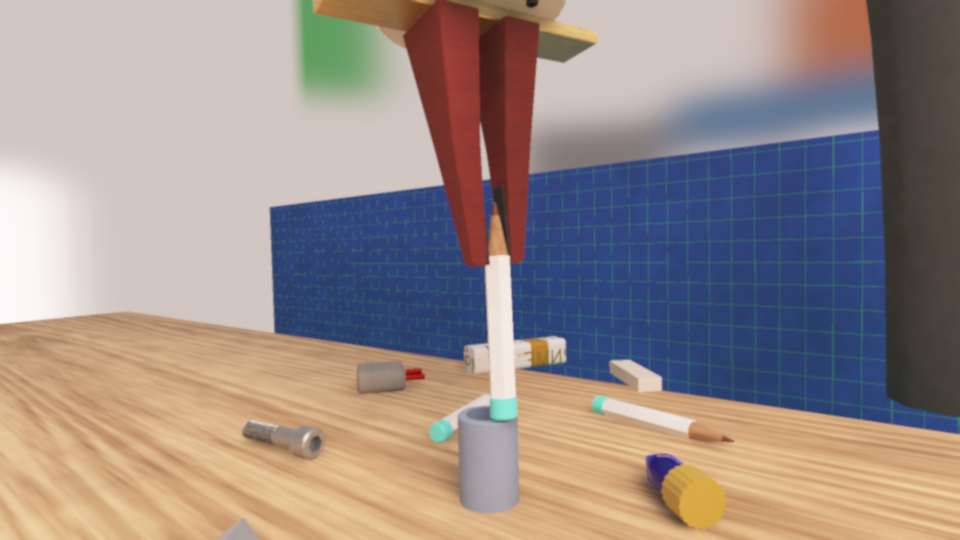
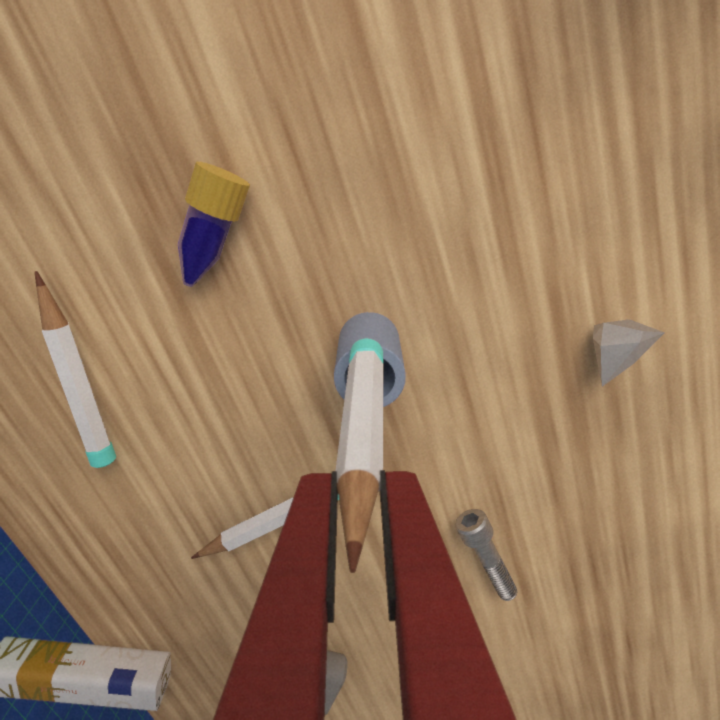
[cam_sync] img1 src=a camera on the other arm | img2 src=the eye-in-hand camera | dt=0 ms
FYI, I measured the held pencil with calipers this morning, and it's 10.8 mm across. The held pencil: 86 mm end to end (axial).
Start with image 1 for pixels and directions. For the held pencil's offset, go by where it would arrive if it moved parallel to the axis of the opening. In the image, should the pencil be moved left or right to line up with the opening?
Left

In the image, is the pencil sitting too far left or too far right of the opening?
Right

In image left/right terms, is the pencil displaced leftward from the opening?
No

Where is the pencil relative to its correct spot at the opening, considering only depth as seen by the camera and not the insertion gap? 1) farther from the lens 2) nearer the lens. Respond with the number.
2

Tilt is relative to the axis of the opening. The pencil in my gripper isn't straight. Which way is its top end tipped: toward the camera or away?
Away from the camera.
